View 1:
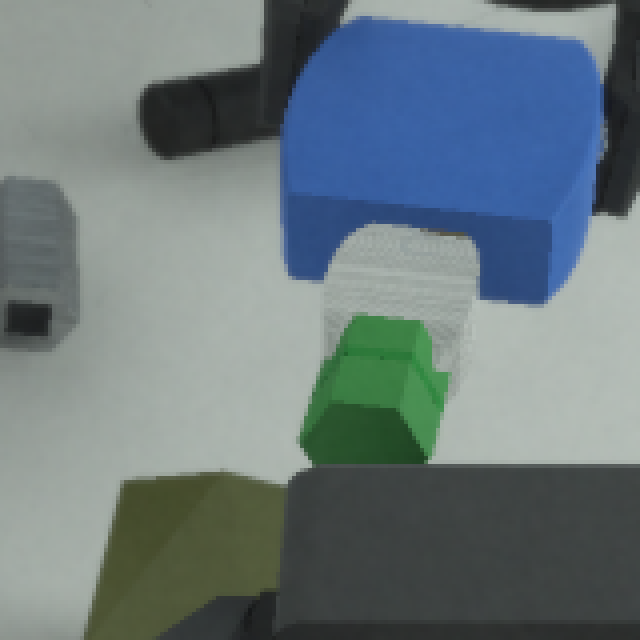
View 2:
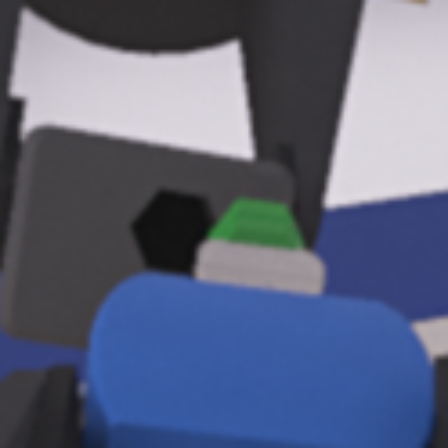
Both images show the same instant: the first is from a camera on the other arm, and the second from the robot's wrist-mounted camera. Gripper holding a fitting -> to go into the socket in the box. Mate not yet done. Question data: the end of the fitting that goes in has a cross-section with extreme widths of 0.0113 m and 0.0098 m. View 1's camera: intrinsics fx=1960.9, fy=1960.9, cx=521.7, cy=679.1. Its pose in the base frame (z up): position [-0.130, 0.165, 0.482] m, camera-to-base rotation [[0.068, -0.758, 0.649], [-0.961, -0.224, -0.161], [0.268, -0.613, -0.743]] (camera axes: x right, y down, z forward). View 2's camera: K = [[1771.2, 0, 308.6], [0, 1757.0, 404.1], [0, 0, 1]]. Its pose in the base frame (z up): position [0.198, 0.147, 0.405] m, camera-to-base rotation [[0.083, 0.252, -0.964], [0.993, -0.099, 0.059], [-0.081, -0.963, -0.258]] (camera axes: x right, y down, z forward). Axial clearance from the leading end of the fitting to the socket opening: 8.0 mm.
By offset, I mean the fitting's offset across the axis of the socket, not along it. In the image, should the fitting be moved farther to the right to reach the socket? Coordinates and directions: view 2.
No
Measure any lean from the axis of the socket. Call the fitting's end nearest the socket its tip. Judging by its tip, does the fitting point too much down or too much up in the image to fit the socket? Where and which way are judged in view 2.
up
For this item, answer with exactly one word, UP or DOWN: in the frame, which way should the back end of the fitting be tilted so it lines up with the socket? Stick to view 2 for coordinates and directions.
UP
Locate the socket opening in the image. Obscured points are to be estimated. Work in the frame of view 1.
[469, 536]
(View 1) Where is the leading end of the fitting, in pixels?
[364, 452]
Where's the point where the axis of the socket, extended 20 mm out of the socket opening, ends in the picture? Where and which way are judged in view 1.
[472, 354]
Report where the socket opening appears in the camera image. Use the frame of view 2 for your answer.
[176, 233]
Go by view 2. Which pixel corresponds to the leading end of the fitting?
[256, 239]
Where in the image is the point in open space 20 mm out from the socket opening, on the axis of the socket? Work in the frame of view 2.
[194, 242]
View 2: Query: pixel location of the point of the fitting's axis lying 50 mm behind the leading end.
[257, 388]
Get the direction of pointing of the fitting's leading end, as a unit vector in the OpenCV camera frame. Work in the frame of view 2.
[-0.03, -0.37, 0.93]
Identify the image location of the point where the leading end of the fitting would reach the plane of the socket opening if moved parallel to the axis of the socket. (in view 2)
[247, 236]
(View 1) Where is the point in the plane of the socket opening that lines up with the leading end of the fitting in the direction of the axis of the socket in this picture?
[359, 528]
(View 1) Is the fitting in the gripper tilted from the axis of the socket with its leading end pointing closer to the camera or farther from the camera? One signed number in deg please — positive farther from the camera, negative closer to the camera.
-14
